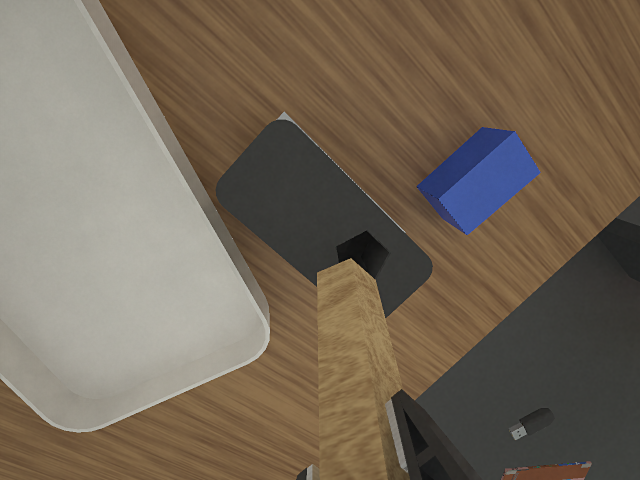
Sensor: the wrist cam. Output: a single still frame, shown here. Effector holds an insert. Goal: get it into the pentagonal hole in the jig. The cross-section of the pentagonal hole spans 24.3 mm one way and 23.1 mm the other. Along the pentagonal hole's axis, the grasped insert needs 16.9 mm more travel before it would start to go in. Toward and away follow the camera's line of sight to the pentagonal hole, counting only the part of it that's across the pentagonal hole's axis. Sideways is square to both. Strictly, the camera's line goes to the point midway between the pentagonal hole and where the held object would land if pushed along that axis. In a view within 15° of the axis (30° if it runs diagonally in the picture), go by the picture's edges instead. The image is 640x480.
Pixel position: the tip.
[344, 284]
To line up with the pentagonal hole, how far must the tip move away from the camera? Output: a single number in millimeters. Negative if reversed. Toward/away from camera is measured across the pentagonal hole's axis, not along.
-0.4
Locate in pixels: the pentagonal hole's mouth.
[361, 258]
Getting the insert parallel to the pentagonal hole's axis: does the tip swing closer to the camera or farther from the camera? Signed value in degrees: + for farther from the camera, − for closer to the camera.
10
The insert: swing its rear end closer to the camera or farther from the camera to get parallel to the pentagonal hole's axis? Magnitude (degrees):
10° closer
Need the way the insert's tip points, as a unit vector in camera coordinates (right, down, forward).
[-0.01, -0.49, 0.87]
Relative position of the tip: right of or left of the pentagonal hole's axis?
left
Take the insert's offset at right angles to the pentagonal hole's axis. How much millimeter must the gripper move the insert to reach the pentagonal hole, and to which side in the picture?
11.0 mm to the right
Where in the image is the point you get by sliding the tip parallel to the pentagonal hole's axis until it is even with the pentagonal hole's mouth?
[339, 268]
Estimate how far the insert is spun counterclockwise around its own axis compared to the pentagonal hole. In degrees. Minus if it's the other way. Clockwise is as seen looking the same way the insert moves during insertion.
-1
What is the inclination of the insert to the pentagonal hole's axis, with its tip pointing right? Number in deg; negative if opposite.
8
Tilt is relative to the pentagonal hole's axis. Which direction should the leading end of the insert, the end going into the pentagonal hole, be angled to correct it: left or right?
left
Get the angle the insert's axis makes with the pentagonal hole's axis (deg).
13
